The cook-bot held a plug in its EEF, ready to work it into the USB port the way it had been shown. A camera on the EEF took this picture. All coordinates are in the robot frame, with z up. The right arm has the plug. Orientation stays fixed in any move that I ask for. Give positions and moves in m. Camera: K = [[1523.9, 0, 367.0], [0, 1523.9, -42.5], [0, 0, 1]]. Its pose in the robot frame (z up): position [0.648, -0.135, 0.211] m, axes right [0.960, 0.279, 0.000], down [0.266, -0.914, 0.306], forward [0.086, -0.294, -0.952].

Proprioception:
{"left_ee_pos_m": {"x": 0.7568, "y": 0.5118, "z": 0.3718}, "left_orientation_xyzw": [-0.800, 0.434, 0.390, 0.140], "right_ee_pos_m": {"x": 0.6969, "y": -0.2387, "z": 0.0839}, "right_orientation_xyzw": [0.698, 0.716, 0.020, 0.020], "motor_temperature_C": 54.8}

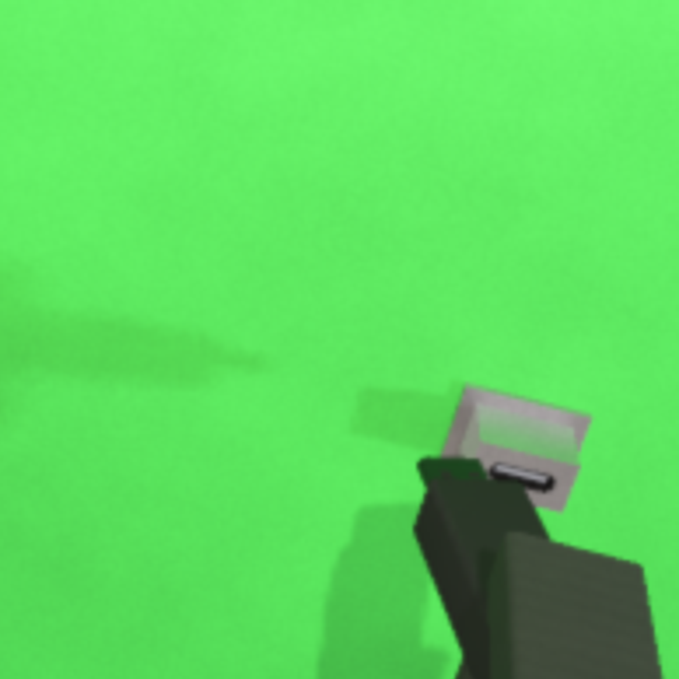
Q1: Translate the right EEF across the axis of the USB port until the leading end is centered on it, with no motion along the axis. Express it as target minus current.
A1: {"x": 0.0114, "y": -0.0047, "z": 0.0000}
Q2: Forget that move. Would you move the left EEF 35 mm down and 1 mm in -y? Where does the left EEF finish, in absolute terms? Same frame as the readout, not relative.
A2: {"x": 0.7568, "y": 0.5108, "z": 0.3368}
